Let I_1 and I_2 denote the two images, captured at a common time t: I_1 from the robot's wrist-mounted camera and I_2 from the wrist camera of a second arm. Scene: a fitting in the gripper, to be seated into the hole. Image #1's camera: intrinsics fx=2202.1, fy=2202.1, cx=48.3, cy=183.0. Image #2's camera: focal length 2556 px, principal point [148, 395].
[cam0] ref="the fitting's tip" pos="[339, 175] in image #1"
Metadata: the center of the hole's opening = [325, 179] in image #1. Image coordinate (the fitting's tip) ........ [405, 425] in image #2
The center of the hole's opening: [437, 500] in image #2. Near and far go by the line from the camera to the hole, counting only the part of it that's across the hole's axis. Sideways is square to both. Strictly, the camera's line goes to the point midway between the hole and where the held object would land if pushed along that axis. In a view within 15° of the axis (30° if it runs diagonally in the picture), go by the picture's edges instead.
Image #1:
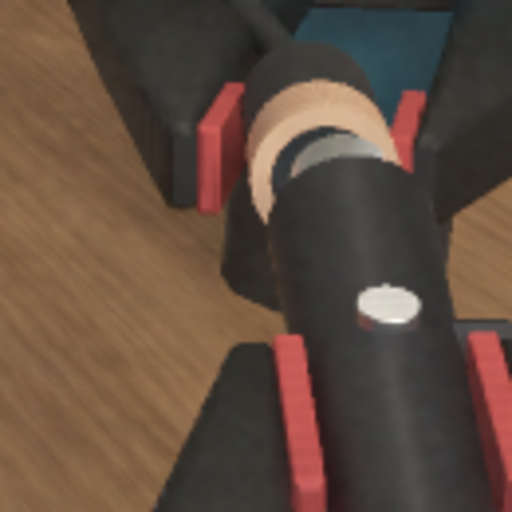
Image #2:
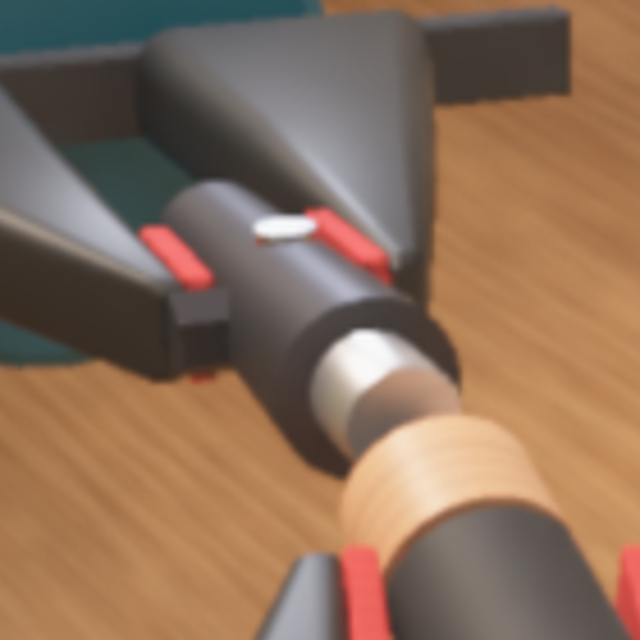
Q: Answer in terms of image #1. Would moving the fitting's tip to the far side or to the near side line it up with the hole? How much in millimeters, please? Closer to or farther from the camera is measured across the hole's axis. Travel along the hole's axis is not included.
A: 1.7 mm to the far side
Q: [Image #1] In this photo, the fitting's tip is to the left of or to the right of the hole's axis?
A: Right
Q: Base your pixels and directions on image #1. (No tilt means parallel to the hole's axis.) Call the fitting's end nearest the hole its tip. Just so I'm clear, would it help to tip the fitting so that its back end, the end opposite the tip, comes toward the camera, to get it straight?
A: Yes
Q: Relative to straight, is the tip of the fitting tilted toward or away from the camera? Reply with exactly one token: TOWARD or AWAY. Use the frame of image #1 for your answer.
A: TOWARD
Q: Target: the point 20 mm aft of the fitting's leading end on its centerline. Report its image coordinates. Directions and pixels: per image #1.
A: [371, 327]
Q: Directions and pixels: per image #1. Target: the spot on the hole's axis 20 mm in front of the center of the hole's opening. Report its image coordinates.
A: [347, 261]
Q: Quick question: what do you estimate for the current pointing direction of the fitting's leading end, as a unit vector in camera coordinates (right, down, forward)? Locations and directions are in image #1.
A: [0.00, -0.52, 0.85]
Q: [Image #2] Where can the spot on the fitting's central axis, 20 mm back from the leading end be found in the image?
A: [313, 337]
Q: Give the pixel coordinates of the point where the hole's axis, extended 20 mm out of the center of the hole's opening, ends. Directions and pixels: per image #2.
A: [351, 331]
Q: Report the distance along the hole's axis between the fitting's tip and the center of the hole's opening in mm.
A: 5.4 mm
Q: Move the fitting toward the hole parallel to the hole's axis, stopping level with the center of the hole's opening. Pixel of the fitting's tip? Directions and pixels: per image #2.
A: [430, 474]
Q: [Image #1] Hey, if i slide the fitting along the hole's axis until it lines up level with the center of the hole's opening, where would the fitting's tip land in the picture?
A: [333, 155]
